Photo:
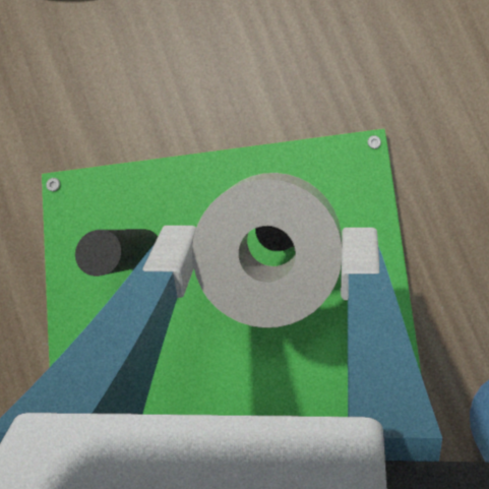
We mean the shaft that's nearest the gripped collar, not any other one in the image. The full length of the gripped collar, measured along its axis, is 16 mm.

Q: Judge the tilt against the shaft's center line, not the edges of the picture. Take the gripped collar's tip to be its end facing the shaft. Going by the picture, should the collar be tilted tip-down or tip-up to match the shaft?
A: tip-down

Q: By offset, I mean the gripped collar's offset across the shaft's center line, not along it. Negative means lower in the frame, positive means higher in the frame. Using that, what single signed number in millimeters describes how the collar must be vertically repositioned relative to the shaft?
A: +4 mm

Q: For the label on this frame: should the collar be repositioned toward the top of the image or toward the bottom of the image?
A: Top
